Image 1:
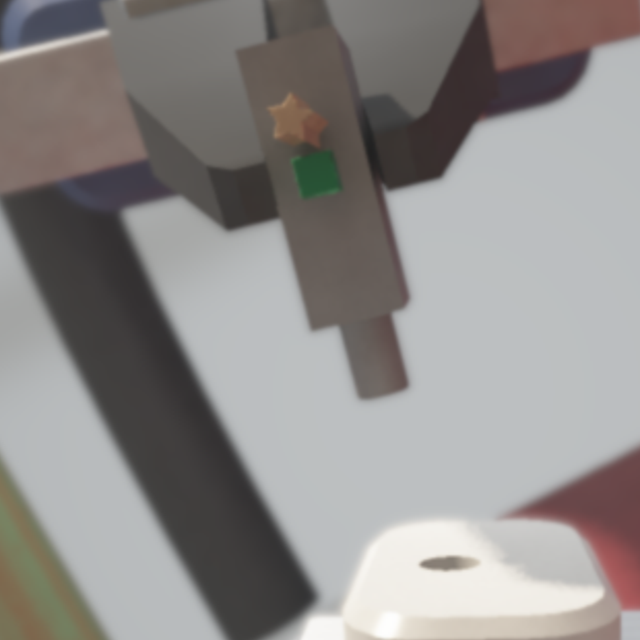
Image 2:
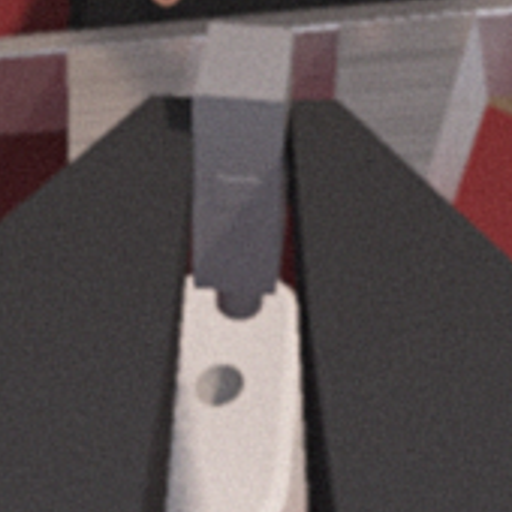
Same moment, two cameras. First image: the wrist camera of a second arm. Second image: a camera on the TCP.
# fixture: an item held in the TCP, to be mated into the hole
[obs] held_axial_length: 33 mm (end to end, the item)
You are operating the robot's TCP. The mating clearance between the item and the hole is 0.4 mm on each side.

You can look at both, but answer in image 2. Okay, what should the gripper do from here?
Tilt the item's rear end 13° to the left, pivoting on its tip. Move the item 4.9 mm to the left and 3.9 mm away from the viewer. Then push it straight in.
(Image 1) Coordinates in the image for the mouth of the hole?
(449, 563)
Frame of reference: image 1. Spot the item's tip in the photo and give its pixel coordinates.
(384, 393)
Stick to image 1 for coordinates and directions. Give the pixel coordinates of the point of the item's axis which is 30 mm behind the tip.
(305, 85)
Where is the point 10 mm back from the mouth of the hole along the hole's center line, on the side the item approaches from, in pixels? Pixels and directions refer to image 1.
(446, 461)
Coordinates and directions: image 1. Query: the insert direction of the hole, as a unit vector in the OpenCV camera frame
[0.03, 1.00, 0.07]
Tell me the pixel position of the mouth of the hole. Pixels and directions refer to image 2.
(219, 384)
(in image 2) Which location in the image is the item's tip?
(239, 304)
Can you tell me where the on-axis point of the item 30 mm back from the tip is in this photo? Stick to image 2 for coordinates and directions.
(244, 87)
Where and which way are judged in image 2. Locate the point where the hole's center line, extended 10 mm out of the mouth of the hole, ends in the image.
(202, 330)
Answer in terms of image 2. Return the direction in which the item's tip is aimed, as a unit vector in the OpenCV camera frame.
[-0.01, 0.86, 0.50]
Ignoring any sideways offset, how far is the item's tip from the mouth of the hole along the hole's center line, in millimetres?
16.6 mm
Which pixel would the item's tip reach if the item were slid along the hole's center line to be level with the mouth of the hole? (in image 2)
(266, 397)
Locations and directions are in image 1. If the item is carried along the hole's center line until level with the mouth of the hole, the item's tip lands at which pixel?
(390, 559)
